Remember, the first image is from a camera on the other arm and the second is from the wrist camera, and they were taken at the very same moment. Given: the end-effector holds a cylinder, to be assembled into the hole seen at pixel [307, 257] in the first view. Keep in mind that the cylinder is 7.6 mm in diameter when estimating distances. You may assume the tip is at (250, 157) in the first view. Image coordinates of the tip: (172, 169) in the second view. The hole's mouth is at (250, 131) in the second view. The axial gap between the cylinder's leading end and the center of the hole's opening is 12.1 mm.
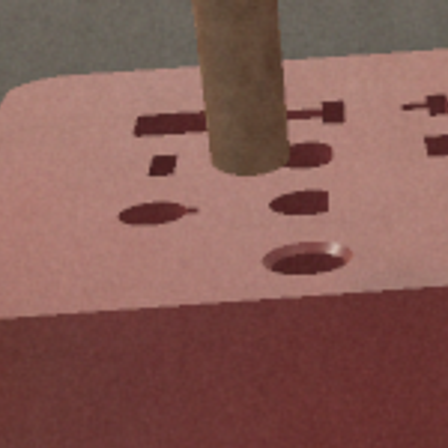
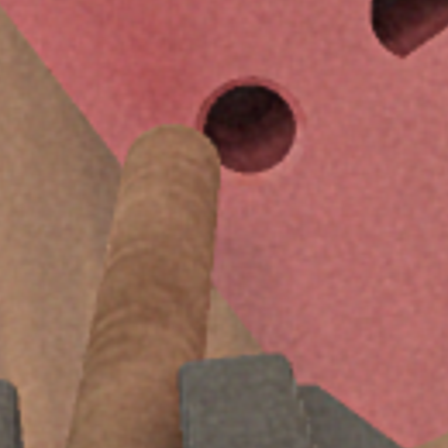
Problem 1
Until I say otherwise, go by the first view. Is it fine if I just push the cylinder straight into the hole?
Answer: No. Tilt the cylinder's tail end 8° further from the camera, pivoting on its tip. Move the cylinder 5 mm to the right and 5 mm further from the camera. Then guide it straight in.
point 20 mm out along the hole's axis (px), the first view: (287, 51)
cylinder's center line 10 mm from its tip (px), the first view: (239, 51)
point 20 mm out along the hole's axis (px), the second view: (273, 198)
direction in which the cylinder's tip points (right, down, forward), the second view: [0.12, -0.31, 0.94]
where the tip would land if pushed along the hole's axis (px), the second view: (165, 130)
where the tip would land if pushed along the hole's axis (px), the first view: (265, 281)
